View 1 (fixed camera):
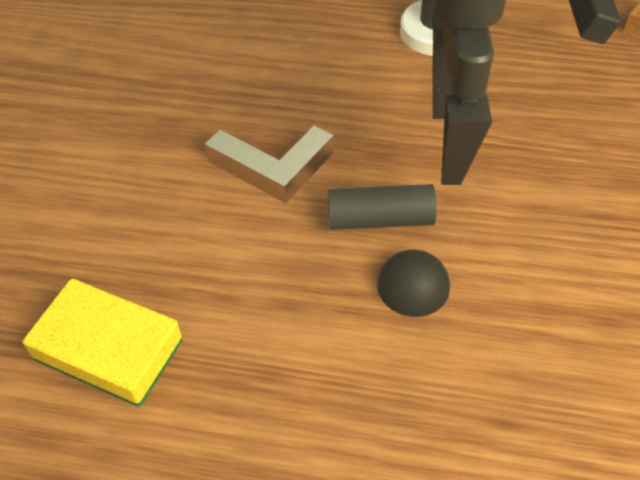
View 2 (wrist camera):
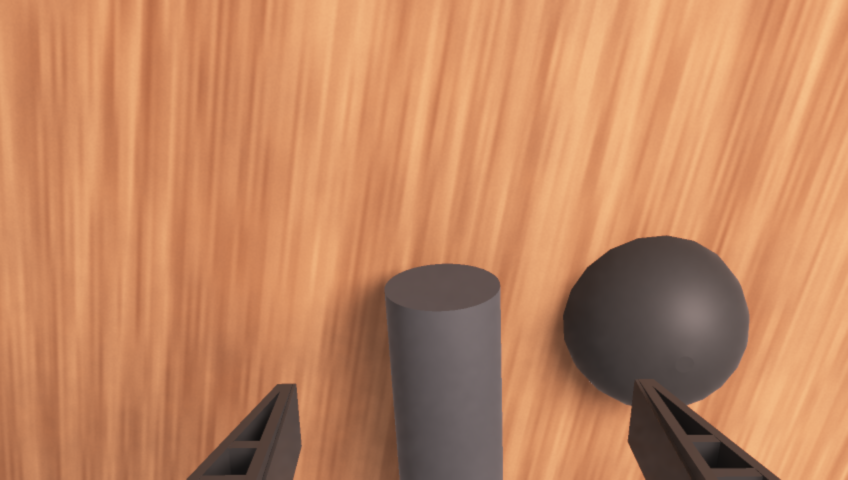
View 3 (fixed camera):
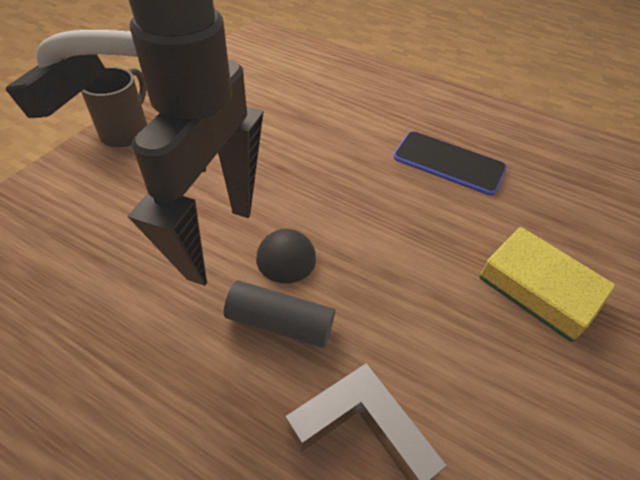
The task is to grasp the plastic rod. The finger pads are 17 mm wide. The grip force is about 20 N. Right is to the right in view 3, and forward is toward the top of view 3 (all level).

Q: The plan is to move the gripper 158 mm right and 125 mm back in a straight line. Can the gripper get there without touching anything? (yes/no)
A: yes
